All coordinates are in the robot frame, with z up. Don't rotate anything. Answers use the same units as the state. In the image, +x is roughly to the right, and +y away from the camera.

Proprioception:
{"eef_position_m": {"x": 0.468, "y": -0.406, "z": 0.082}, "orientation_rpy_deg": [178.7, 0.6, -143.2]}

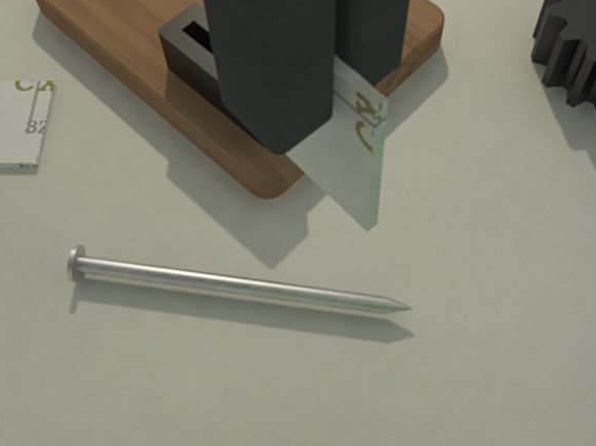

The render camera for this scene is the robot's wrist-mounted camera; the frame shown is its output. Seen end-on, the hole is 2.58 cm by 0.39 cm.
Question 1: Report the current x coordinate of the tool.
0.468 m
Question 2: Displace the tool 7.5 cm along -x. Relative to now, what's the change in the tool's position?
{"x": -0.075, "y": 0.000, "z": 0.000}
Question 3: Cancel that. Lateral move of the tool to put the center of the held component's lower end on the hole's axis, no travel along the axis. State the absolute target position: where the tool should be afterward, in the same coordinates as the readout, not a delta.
{"x": 0.452, "y": -0.354, "z": 0.082}
